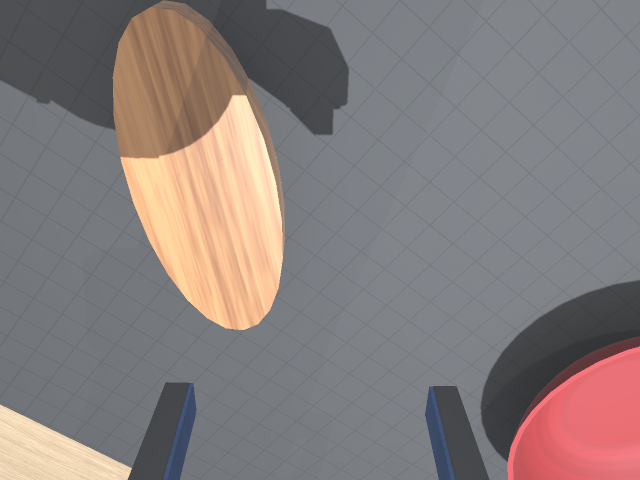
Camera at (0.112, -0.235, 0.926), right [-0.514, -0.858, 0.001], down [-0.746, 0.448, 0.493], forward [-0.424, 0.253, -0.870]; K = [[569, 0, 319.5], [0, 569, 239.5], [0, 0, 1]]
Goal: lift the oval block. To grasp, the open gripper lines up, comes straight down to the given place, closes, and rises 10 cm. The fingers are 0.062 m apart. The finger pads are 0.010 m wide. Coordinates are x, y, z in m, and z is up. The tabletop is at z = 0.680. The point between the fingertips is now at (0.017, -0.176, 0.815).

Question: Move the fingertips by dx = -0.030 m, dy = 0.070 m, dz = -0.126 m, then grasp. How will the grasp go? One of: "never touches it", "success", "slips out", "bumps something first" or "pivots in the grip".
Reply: slips out

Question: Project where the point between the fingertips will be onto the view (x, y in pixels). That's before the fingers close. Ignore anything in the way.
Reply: (228, 306)

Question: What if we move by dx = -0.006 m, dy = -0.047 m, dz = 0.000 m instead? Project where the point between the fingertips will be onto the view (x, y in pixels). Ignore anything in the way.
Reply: (484, 342)

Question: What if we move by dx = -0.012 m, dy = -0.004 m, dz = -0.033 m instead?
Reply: (342, 343)
